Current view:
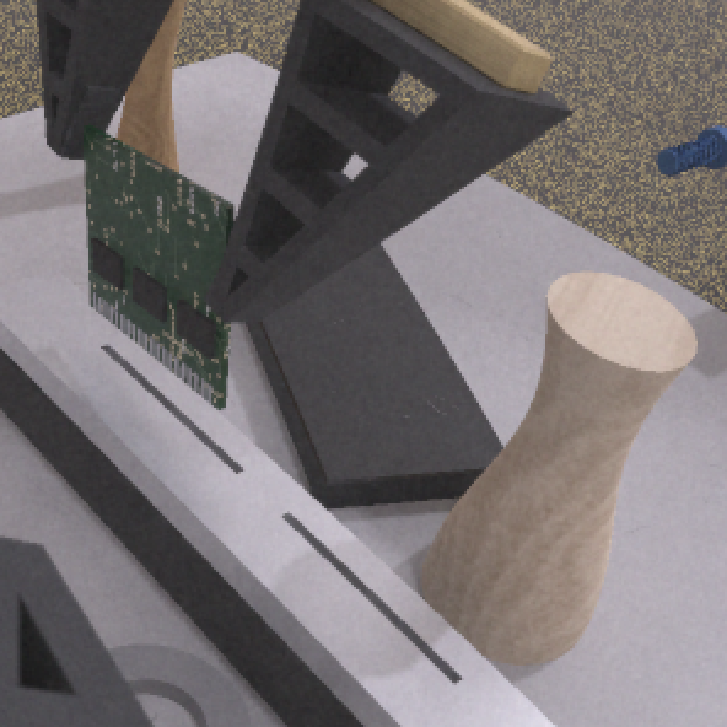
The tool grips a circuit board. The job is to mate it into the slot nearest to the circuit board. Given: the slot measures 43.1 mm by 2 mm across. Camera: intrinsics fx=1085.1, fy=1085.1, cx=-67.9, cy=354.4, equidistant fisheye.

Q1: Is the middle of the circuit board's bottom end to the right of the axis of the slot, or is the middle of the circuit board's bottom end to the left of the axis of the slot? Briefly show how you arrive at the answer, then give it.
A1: Bottom at (153, 353), slot at (168, 405)
Gap along the axis ≈ 10.1 mm
Pushed straight in, it lands at (148, 395)
Its miss has a component of 21.1 px to the left
Scale that way ≈ 5.21 px/mm
Offset = 21.1 / 5.21 = 4.0 mm
Final answer: Left
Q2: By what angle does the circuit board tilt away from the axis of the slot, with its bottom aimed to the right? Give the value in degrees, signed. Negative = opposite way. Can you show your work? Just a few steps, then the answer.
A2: Bottom at (153, 353)
30 mm back along its center line: (153, 207)
If it were straight, that would be at (166, 213)
The difference has a component of 14.6 px to the left
At about 5.82 px/mm, that's 14.6 / 5.82 = 2.5 mm
Its upper end leans asin(2.5 / 30) = 5° that way, so its bottom points to the right
Final answer: +5
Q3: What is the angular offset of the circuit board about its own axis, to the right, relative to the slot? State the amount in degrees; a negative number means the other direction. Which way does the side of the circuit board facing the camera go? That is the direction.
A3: -3
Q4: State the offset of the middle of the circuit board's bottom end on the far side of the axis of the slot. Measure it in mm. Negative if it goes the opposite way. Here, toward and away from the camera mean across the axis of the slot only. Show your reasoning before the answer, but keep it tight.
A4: Bottom at (153, 353), slot at (168, 405)
Gap along the axis ≈ 10.1 mm
Pushed straight in, it lands at (148, 395)
Its miss has a component of 7.4 px further from the camera
Scale that way ≈ 3.35 px/mm
Offset = 7.4 / 3.35 = 2.2 mm
Final answer: +2.2
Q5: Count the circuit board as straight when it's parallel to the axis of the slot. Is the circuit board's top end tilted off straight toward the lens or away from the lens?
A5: Away from the lens, 4 degrees.
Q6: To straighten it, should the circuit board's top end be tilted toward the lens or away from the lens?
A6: Toward the lens, 4 degrees.
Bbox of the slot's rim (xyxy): [100, 344, 244, 474]
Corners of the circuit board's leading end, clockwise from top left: (90, 306), (97, 304), (225, 407), (217, 410)
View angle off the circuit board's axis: 57°
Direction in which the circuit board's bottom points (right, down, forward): [0.10, 0.84, 0.54]
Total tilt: 6°
